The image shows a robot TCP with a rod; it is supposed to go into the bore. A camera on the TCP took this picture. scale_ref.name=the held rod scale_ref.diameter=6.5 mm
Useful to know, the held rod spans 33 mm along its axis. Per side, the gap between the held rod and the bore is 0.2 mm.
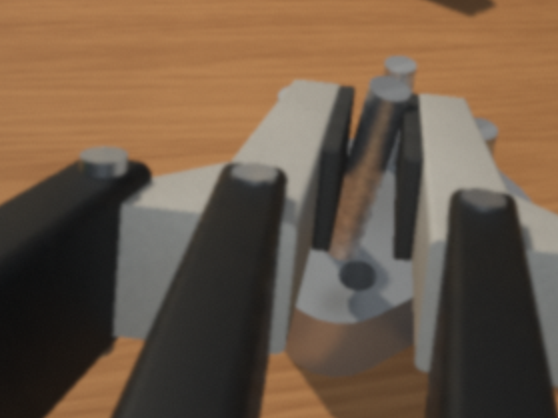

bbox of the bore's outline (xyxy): [338, 260, 377, 290]
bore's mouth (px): (357, 275)
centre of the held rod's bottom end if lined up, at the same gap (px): (361, 246)
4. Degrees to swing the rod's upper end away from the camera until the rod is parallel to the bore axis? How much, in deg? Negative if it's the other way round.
0
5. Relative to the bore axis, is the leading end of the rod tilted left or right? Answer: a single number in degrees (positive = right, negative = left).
-8
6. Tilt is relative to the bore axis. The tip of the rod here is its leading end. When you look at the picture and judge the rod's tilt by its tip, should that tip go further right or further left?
The tip should go further right.
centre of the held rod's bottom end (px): (342, 245)
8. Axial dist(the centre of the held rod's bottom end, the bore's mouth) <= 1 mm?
no
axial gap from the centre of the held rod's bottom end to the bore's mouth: 6.8 mm
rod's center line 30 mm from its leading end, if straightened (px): (356, 100)
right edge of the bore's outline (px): (377, 277)
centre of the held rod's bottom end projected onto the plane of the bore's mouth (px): (339, 274)
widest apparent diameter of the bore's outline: 39 px
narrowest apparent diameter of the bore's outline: 30 px
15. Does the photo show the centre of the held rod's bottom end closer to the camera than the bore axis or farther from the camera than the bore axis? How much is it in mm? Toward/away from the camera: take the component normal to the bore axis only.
closer, 0.2 mm
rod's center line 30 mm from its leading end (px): (384, 105)
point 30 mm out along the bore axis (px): (373, 137)
